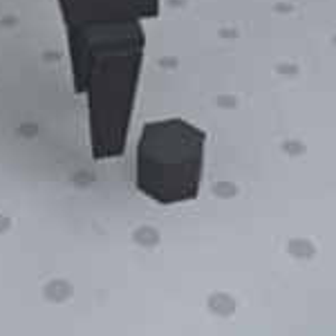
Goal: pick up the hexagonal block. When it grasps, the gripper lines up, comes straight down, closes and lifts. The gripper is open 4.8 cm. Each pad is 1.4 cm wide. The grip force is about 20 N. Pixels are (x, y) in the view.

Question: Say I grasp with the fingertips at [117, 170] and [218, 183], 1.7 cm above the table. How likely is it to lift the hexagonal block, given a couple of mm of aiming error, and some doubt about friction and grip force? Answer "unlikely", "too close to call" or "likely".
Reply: too close to call
